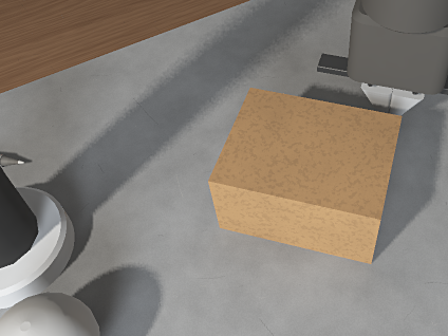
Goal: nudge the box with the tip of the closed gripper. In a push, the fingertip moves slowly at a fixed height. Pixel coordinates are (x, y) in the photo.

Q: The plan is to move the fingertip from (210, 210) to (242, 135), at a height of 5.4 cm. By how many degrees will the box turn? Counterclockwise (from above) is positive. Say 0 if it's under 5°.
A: -32
